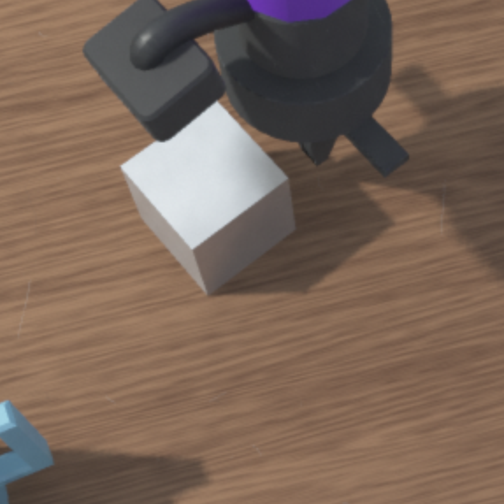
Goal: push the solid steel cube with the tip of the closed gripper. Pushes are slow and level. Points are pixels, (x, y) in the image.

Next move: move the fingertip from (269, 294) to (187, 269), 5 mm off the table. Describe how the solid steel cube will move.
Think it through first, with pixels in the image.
In the image, it goes mostly left.
The center of mass is at (211, 199). Projected to the push's height, it's at (217, 219).
The push's line passes below the center of mass.
Pushing left, below the center of mass, turns it clockwise.
Answer: It slides, and turns clockwise by about 35° (seen from above).
